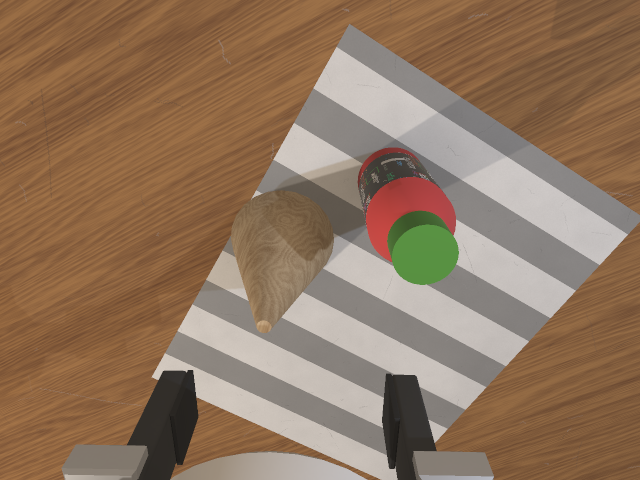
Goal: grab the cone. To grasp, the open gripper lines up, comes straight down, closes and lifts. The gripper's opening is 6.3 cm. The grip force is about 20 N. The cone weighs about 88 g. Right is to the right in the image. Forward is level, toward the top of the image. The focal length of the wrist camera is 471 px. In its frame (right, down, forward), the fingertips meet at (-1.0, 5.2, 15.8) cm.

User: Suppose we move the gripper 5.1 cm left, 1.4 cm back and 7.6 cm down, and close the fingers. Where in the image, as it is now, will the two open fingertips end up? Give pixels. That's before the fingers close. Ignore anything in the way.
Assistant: (136, 309) and (262, 311)

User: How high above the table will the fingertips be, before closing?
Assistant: 9.2 cm

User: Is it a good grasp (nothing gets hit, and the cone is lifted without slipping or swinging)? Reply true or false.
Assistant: false
